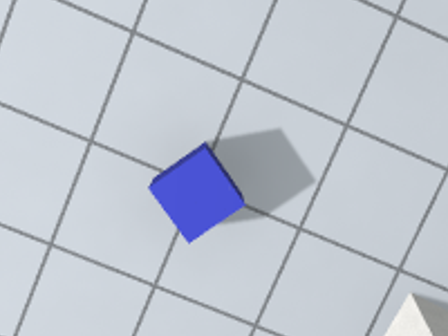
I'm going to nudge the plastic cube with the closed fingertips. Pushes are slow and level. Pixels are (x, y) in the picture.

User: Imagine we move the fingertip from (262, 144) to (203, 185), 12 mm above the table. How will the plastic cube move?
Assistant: It slides along with almost no turn.
